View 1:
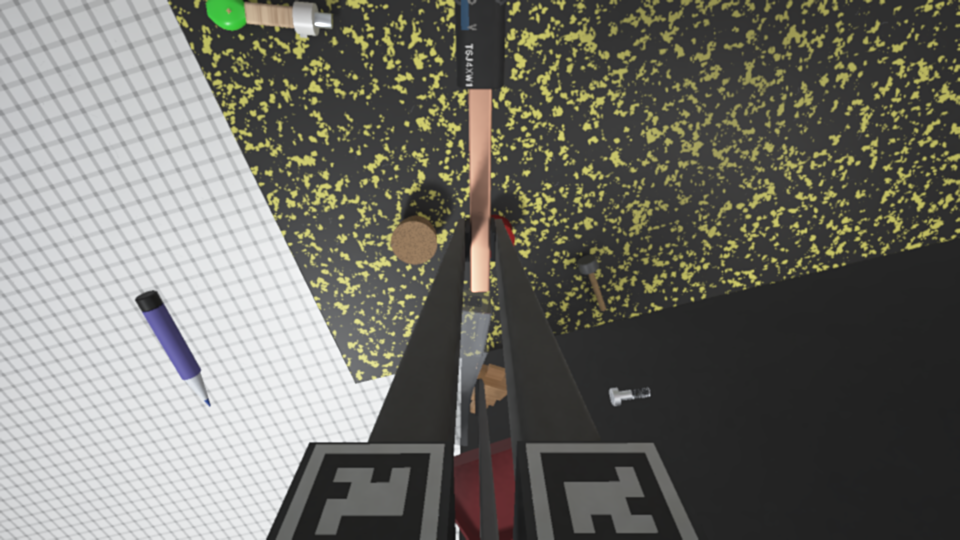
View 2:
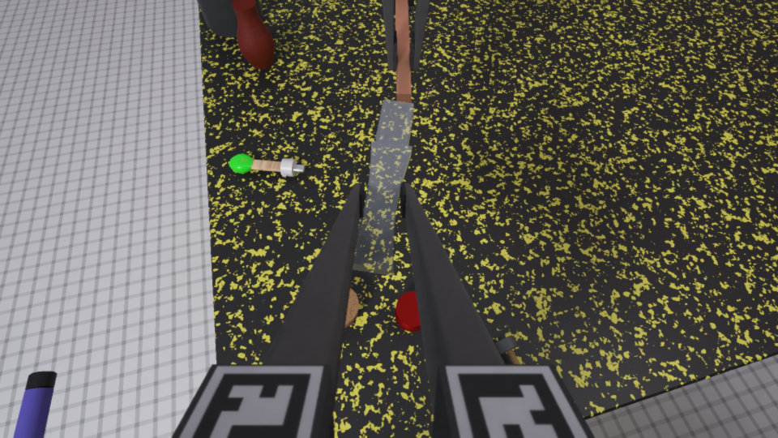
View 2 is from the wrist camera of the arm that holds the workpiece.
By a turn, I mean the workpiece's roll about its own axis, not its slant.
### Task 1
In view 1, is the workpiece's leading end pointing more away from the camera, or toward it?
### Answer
Toward
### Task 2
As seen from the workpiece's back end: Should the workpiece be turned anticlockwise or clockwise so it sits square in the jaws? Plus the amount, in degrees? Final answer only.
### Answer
0°
